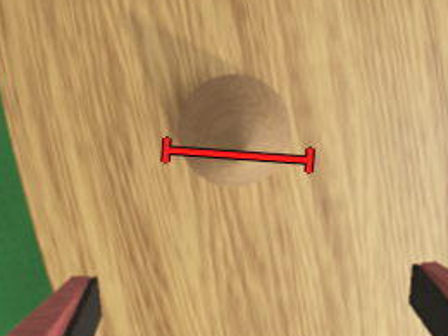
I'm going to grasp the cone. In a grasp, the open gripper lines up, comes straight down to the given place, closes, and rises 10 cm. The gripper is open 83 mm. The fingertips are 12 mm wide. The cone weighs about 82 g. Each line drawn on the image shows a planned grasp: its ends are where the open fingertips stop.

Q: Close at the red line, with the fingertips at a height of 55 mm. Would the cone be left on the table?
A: No
